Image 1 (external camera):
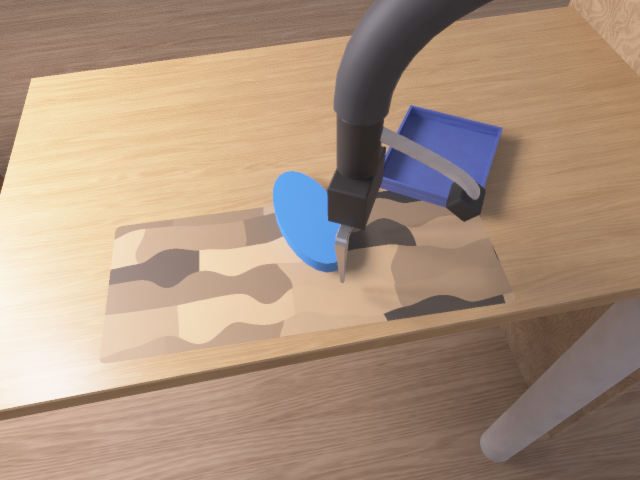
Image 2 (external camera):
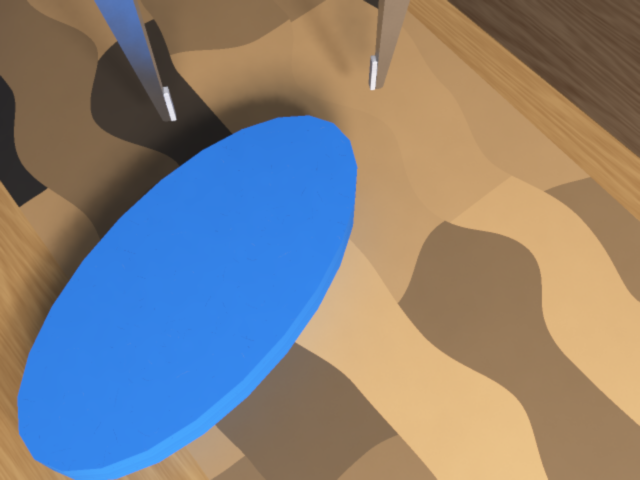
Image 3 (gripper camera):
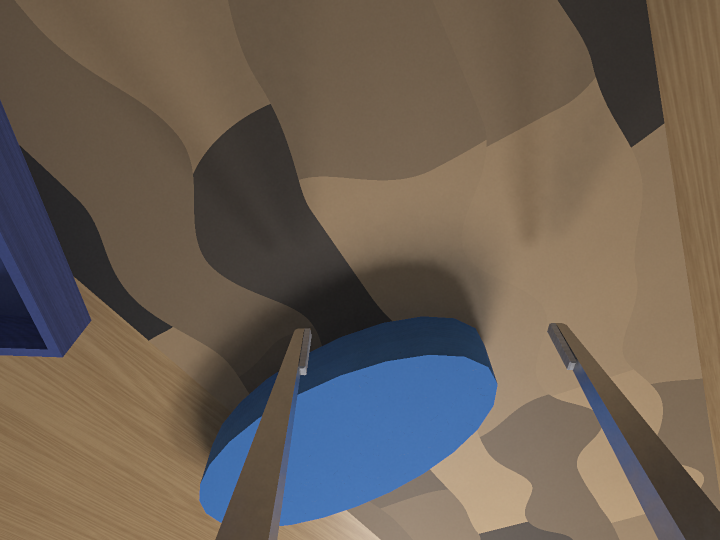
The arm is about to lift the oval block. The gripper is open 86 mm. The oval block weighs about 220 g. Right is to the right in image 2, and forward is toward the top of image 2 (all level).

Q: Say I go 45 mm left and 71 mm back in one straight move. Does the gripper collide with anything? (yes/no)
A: yes
